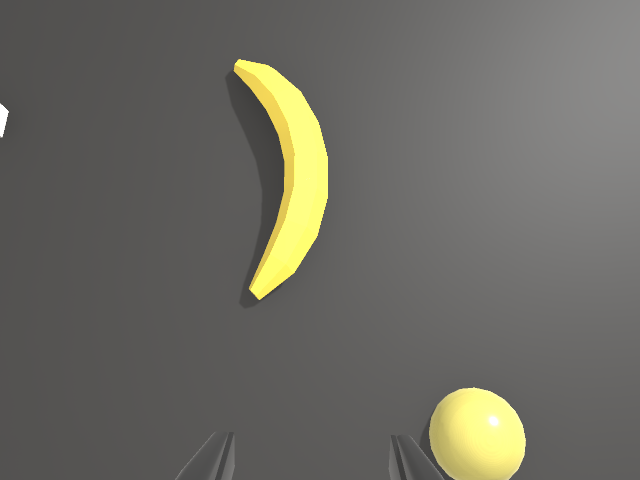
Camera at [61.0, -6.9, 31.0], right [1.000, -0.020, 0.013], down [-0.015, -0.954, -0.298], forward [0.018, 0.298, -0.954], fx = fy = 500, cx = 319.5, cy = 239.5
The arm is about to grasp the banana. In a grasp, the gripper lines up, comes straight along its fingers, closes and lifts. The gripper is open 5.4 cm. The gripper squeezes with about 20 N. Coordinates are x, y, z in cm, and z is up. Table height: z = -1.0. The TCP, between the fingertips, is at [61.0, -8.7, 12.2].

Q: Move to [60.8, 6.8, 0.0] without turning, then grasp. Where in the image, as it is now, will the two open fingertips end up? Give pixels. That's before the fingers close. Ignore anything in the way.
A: [266, 181] and [347, 183]

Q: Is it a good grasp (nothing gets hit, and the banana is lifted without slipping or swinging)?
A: Yes

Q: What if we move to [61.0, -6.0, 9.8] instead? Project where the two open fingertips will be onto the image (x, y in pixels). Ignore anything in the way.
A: [245, 369] and [376, 372]

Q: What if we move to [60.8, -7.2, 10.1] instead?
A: [240, 401] and [376, 404]

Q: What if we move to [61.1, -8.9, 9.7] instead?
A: [248, 445] and [384, 448]
